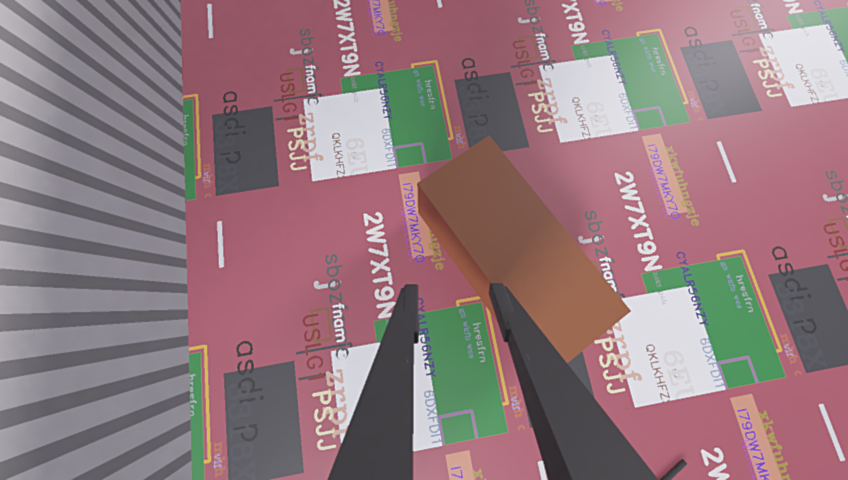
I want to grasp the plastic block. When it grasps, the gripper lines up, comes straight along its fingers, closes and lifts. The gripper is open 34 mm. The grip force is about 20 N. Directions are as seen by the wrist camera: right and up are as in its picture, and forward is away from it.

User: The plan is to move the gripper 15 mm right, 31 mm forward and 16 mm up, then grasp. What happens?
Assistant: A finger hits the plastic block on the way in.

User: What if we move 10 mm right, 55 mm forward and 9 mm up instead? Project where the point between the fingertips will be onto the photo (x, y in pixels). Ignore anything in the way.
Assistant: (460, 262)

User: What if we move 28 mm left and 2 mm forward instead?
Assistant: (395, 287)

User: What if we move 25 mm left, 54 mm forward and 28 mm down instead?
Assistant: (408, 319)

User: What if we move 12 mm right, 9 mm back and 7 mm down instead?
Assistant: (482, 307)
